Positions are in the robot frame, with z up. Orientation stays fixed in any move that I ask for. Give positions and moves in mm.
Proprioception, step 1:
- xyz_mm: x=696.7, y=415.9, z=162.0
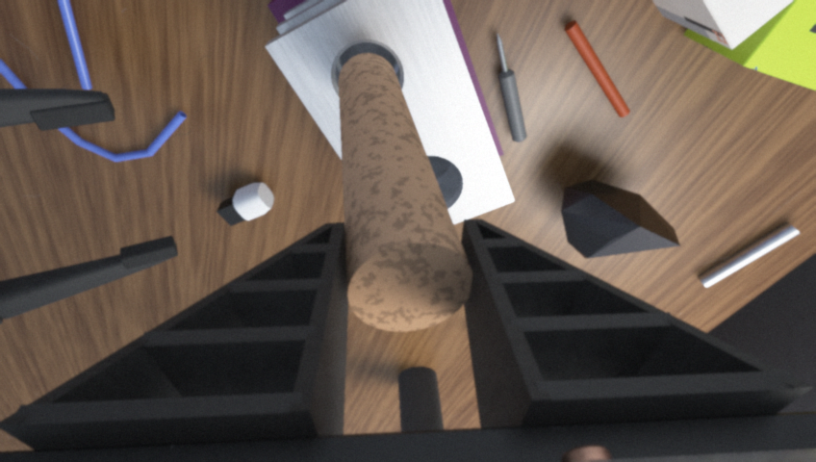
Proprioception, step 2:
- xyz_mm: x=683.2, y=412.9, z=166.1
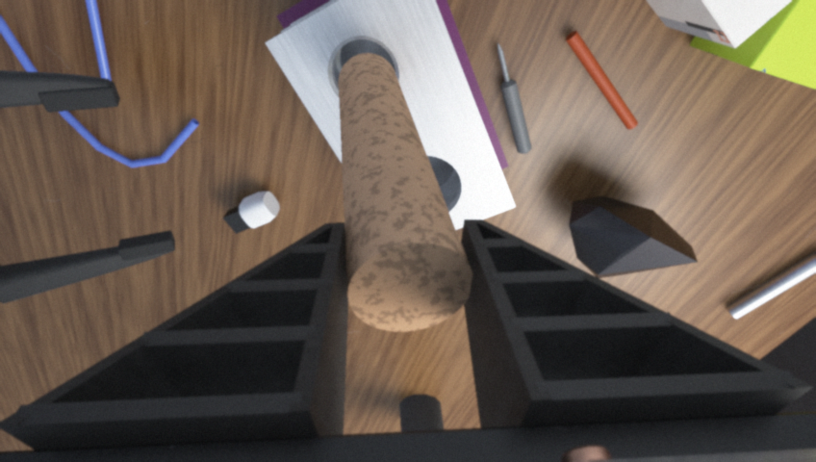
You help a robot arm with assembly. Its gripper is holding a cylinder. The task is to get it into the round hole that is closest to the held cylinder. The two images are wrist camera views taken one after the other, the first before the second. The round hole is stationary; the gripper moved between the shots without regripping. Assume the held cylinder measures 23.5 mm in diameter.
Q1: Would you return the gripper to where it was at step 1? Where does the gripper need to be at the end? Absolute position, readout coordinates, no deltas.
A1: x=696.7, y=415.9, z=162.0
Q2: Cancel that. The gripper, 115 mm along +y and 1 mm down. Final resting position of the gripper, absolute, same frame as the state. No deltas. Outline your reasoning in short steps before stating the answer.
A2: Now at x=683.2, y=412.9, z=166.1
Move by x=0.0, y=115.0, z=-1.0
x: 683.2 + 0.0 = 683.2
y: 412.9 + 115.0 = 527.9
z: 166.1 - 1.0 = 165.1
Answer: x=683.2, y=527.9, z=165.1
